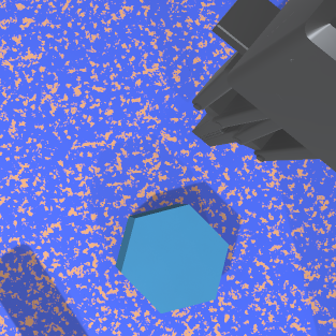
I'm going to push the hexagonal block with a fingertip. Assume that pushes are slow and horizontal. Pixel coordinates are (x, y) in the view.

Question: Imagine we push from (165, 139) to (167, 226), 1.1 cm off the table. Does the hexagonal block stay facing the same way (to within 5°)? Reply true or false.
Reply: true
